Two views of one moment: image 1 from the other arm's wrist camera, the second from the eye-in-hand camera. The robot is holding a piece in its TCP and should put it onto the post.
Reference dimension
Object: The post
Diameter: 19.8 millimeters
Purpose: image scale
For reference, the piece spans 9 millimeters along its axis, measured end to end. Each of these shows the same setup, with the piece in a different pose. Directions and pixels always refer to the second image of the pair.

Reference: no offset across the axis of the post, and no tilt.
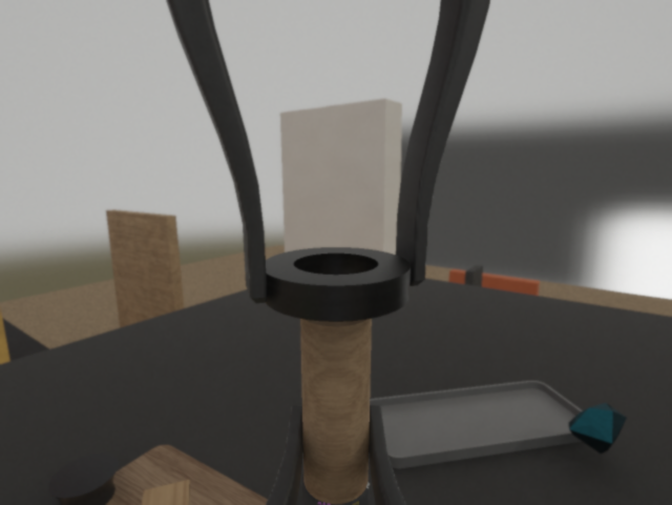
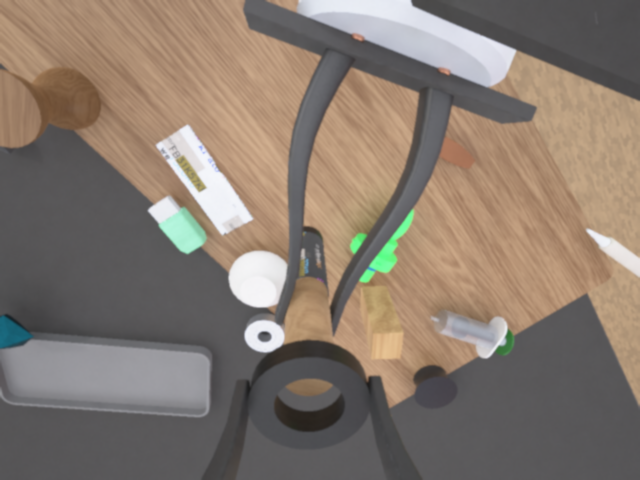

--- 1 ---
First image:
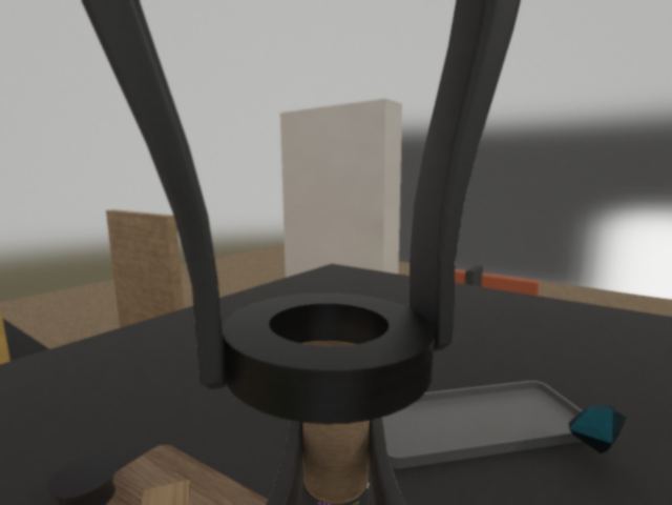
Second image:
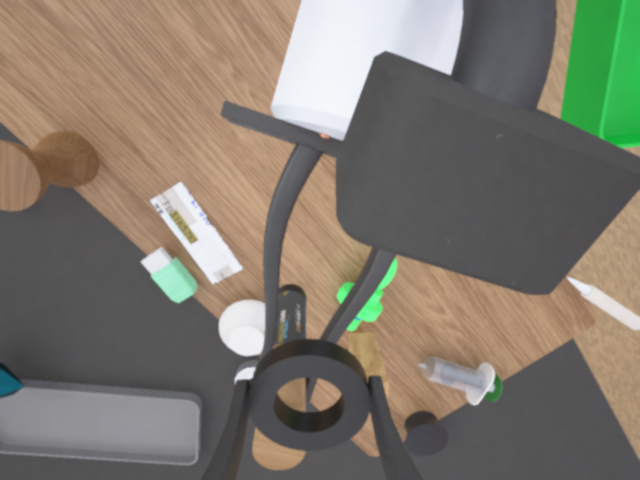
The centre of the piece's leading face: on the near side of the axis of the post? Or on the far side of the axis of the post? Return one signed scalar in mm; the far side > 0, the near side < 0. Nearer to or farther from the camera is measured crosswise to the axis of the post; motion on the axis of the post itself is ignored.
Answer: -30.8
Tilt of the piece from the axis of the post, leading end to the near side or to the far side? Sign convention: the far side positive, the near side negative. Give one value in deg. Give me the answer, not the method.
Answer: -2.4
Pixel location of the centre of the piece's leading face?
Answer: (309, 386)
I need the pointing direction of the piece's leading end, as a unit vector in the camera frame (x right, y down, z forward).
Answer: [0.00, -0.36, 0.93]
